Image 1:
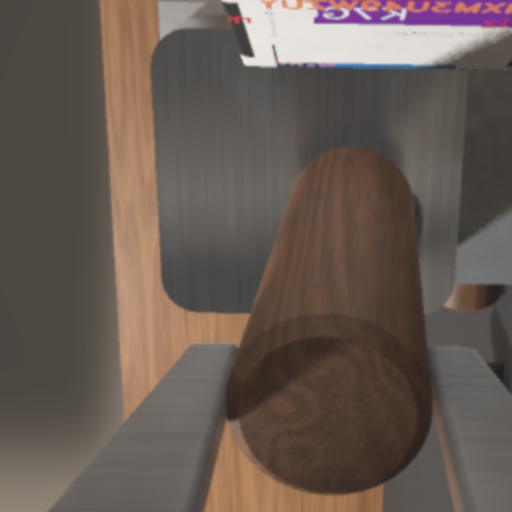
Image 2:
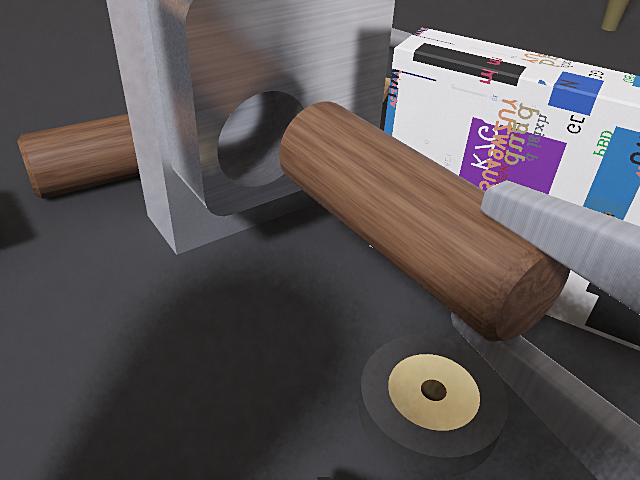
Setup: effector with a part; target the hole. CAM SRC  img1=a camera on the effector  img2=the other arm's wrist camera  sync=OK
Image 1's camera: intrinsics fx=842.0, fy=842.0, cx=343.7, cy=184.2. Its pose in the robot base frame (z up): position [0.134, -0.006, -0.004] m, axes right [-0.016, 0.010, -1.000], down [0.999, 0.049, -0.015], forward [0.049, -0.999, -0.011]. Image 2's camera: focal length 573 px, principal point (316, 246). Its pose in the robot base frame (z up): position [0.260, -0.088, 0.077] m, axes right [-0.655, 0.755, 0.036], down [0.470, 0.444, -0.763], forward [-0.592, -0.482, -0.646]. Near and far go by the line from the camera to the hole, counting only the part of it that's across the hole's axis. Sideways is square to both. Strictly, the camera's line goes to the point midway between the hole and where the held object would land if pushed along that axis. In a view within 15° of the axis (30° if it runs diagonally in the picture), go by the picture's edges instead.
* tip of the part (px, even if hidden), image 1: (352, 203)
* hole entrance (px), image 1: (358, 231)
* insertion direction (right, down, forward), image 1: [-0.01, -0.30, 0.95]
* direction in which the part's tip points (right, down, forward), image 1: [0.05, -0.30, 0.95]
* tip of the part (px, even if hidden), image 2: (313, 141)
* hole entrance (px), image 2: (264, 141)
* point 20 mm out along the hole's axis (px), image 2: (301, 172)
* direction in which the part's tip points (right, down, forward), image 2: [-0.56, -0.51, 0.65]
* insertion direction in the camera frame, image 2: [-0.56, -0.55, 0.62]
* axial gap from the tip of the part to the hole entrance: 10.4 mm
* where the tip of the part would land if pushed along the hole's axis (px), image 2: (294, 126)
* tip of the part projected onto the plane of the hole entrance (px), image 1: (351, 187)
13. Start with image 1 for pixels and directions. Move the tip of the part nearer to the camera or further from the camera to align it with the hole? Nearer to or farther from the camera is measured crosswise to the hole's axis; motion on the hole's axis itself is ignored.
further
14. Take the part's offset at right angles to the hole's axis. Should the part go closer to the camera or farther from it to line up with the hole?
Farther
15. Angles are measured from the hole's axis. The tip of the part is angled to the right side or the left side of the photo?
It is angled to the right side.
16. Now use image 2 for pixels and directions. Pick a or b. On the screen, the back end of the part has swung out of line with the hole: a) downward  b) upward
b
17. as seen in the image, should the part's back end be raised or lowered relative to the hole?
it should be lowered.
